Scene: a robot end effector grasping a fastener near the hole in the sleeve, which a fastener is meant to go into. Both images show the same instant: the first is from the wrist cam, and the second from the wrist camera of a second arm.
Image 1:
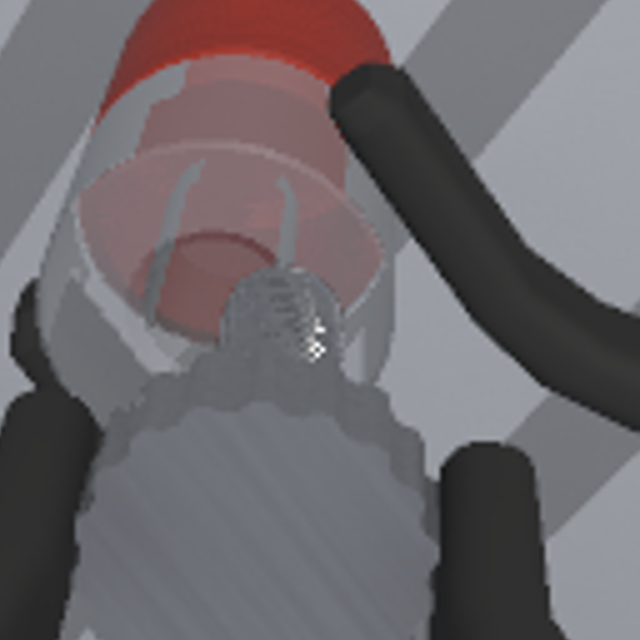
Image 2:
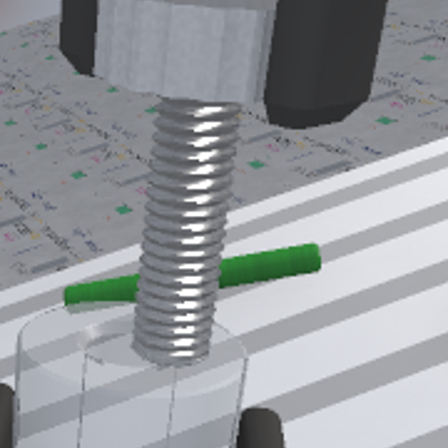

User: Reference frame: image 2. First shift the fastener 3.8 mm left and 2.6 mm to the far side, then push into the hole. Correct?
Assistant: Yes. It's already straight, so go ahead.
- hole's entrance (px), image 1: (213, 313)
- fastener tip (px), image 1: (283, 318)
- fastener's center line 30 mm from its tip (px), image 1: (257, 538)
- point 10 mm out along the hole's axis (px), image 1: (201, 376)
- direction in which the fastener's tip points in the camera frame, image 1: [0.11, -0.45, 0.88]
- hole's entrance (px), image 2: (132, 343)
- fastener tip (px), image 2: (170, 351)
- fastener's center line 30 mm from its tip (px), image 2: (207, 32)
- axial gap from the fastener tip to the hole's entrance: 0.6 mm
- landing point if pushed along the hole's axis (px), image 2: (169, 357)
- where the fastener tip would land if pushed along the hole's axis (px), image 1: (283, 314)
